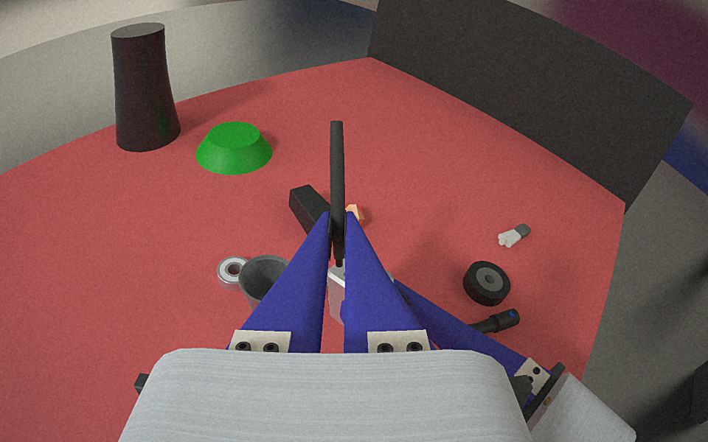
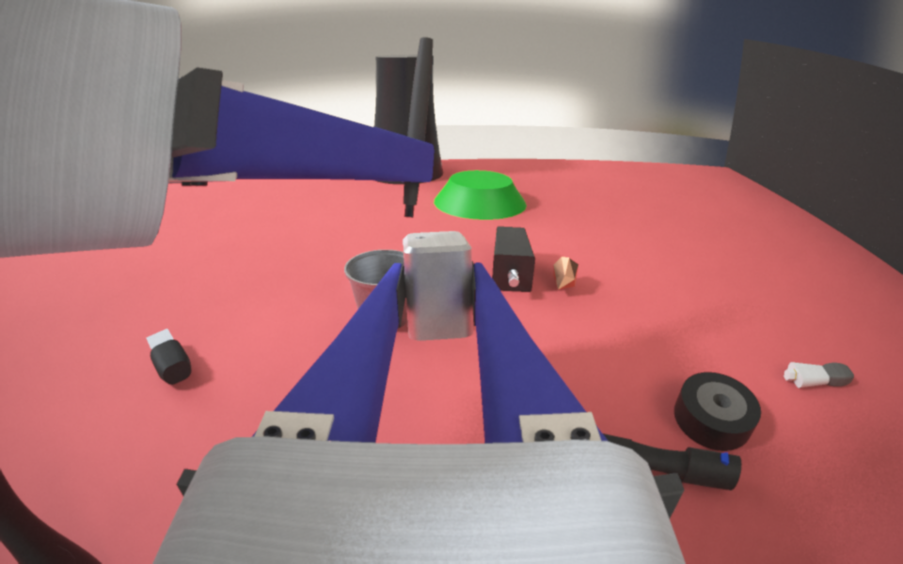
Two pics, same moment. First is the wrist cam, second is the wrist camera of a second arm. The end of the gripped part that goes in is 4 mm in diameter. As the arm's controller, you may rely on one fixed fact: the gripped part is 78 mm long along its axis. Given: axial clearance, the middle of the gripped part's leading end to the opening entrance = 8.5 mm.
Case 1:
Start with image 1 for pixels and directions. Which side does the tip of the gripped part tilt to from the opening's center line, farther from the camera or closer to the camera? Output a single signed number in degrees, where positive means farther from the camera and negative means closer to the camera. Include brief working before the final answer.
If it were straight, the gripped part would be seen about 49° from end-on
It's seen about 59° from end-on
Its tail end leans 59 - 49 = 10° farther from the camera, so its tip points closer to the camera
=> -10

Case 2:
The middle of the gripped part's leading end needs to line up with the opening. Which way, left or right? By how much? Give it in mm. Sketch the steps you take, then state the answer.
Tip at (339, 265), opening at (347, 274)
Gap along the axis ≈ 8.5 mm
Pushed straight in, it lands at (339, 277)
Its miss has a component of 7.6 px left
Scale that way ≈ 1.78 px/mm
Offset = 7.6 / 1.78 = 4.3 mm
=> right, 4.3 mm

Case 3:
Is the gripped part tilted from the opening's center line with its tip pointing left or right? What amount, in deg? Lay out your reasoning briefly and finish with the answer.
Tip at (339, 265)
50 mm back along its center line: (337, 177)
If it were straight, that would be at (335, 184)
The difference has a component of 1.7 px right
At about 2.09 px/mm, that's 1.7 / 2.09 = 0.8 mm
Its tail end leans asin(0.8 / 50) = 1° that way, so its tip points left
=> left, 1°
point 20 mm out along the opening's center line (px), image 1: (346, 246)
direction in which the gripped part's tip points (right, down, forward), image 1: [0.00, 0.91, 0.41]
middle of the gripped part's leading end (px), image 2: (408, 217)
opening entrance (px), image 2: (420, 237)
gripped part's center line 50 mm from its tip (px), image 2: (420, 100)
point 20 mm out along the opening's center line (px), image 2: (418, 189)
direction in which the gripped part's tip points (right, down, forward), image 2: [-0.09, 0.98, 0.15]
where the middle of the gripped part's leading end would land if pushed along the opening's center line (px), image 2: (409, 237)

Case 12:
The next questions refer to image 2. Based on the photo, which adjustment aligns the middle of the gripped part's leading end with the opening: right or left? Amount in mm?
right, 4.5 mm

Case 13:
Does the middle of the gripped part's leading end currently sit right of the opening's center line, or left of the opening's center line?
left
